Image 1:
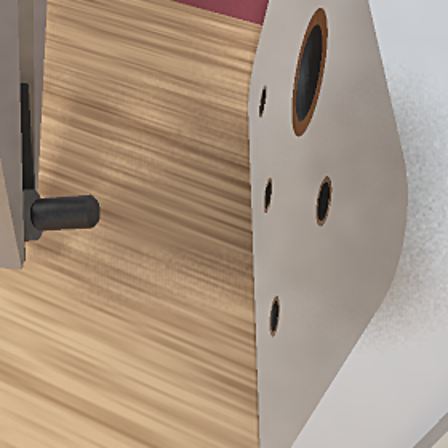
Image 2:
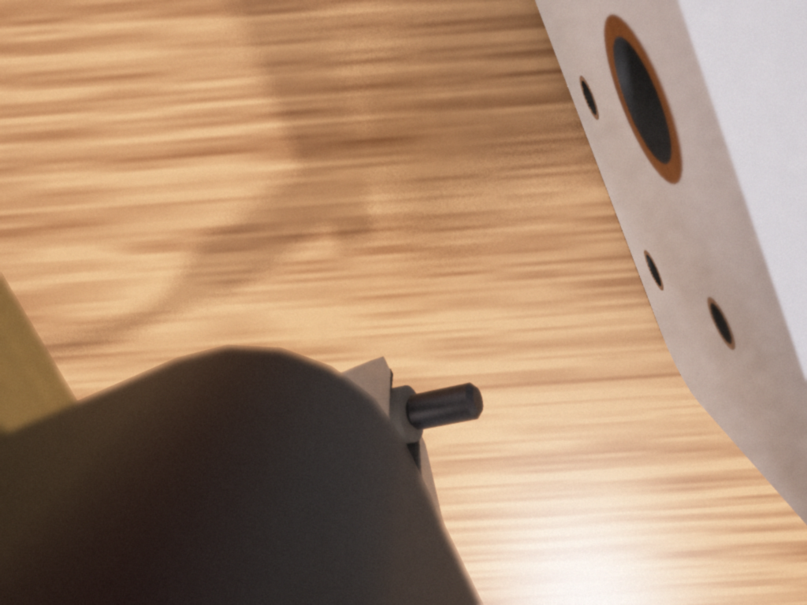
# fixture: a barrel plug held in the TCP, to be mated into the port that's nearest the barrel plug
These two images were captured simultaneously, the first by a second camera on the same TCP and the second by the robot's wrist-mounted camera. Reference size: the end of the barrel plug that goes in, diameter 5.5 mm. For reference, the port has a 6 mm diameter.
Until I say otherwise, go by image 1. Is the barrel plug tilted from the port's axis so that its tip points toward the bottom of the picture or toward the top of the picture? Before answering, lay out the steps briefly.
Tip at [96, 211]
10 mm back along its center line: [40, 214]
If it were straight, that would be at [36, 205]
The difference has a component of 9.6 px toward the bottom of the picture
At about 6.03 px/mm, that's 9.6 / 6.03 = 1.6 mm
Its tail end leans asin(1.6 / 10) = 9° that way, so its tip points toward the top of the picture
Final answer: Up
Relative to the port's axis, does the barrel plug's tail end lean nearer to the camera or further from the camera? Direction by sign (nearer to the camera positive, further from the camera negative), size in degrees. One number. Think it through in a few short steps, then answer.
If it were straight, the barrel plug would be seen about 93° from end-on
It's seen about 108° from end-on
Its tail end leans 108 - 93 = 15° further from the camera, so its tip points nearer to the camera
Final answer: -15
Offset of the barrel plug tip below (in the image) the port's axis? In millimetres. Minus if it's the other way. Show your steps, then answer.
Tip at [96, 211], port at [323, 201]
Gap along the axis ≈ 34.3 mm
Pushed straight in, it lands at [310, 232]
Its miss has a component of 32.2 px toward the bottom of the picture
Scale that way ≈ 6.49 px/mm
Offset = 32.2 / 6.49 = 5.0 mm
Final answer: 5.0
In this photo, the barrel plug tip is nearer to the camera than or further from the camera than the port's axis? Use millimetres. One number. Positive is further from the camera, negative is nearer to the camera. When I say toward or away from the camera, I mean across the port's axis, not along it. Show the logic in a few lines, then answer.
Image 1: tip at [96, 211], port at [323, 201]
Image 2: tip at [478, 399], port at [721, 323]
Let g be the gap along the axis, d the offset away from image 1's camera, and s the offset downward in image 1
s ≈ 5.0 mm
In image 1 it looks 34.4 mm out along the axis: 0.97 g + 0.26 d - 0.01 s = 34.4
In image 2 it looks -2.8 mm across the axis (down is positive): -0.92 d + 0.39 s = -2.8
Solving: g = 34.1 mm, d = 5.2 mm
Final answer: 5.2
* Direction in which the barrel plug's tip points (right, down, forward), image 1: [0.93, -0.03, -0.36]
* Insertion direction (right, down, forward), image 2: [0.91, -0.39, -0.13]
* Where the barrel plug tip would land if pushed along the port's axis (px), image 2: [702, 309]
